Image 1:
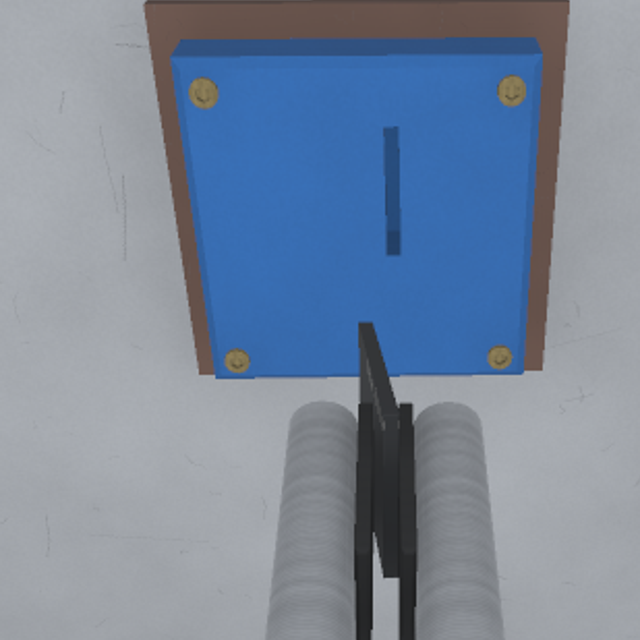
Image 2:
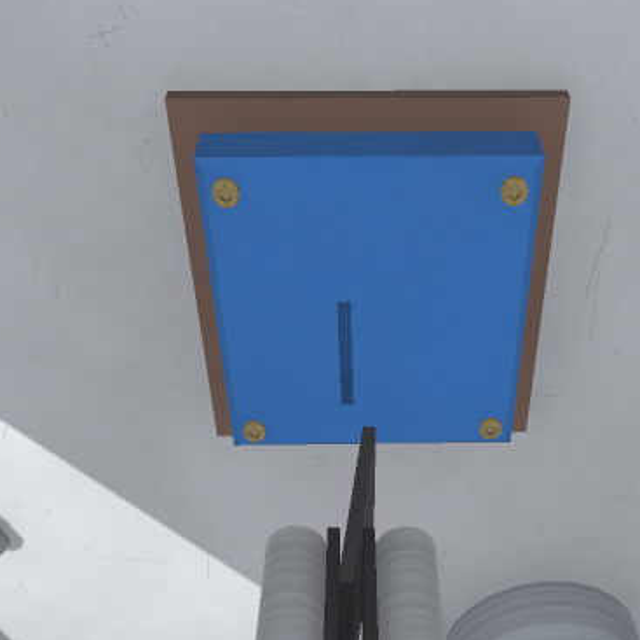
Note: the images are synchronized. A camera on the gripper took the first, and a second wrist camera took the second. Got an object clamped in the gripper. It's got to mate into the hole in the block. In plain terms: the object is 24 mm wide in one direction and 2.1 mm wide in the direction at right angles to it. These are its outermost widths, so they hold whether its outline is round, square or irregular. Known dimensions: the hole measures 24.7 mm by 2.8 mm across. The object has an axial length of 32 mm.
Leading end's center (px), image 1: (366, 396)
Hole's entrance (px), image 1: (392, 193)
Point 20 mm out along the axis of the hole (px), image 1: (392, 235)
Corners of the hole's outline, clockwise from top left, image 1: (383, 126), (398, 126), (401, 256), (386, 256)
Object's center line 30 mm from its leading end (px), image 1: (389, 493)
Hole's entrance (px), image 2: (345, 355)
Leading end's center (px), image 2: (368, 481)
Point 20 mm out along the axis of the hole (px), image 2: (345, 408)
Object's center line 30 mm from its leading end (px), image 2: (347, 622)
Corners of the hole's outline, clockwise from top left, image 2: (337, 301), (350, 301), (353, 404), (341, 405)
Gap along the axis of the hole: 57.4 mm
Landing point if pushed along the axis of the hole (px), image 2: (365, 310)
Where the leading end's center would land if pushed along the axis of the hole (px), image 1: (371, 246)
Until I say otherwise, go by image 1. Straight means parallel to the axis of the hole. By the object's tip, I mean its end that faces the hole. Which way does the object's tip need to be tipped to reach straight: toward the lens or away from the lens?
Toward the lens, by 6°.
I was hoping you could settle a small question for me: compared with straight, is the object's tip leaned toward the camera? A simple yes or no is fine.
No
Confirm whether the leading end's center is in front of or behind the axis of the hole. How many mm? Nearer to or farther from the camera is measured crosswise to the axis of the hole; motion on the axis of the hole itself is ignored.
Behind, 10.5 mm
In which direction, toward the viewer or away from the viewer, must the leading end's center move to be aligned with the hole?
Toward
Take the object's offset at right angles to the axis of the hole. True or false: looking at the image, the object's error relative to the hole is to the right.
False
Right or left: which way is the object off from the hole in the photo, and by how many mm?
Left, 3.9 mm
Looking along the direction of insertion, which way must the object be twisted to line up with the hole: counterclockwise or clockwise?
counterclockwise
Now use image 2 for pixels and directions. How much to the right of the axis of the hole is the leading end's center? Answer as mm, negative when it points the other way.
4.2
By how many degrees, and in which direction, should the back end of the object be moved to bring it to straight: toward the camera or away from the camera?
6°, toward the camera
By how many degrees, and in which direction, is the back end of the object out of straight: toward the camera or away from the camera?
6°, away from the camera
